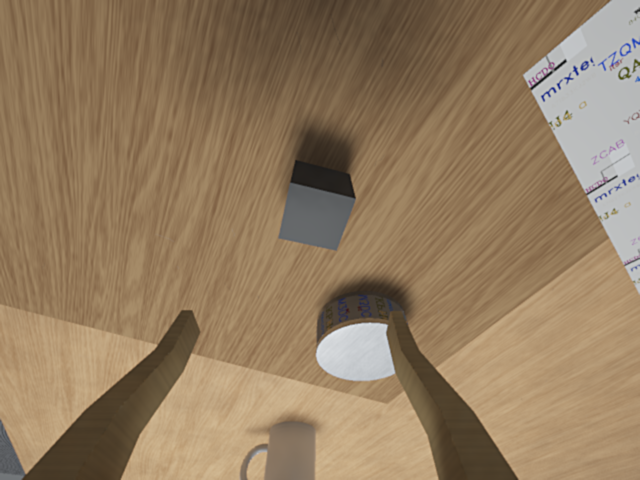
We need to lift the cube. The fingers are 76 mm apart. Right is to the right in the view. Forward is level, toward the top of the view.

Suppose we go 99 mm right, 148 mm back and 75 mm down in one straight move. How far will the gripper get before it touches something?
About 174 mm
